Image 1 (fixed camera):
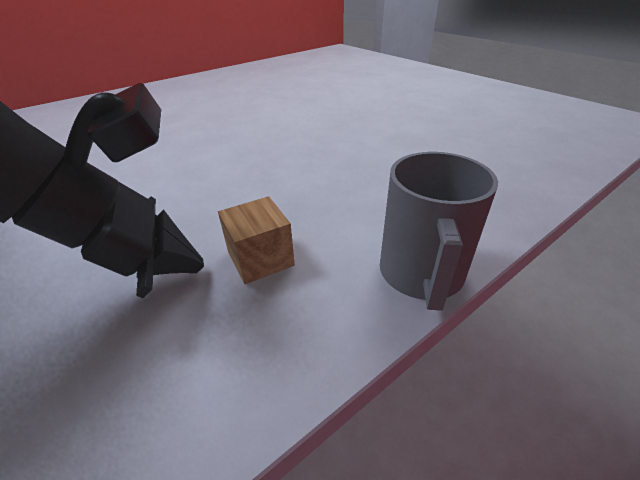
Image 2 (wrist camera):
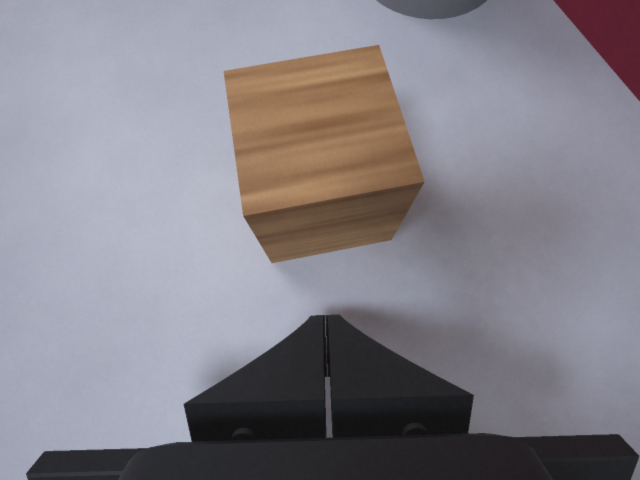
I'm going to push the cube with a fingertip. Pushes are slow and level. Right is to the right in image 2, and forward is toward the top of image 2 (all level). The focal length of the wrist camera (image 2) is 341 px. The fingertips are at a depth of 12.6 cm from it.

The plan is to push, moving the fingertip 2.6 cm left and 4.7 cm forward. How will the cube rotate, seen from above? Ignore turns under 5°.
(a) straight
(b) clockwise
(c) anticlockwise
b

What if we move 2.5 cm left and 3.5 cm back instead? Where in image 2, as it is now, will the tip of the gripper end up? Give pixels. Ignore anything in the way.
(252, 432)
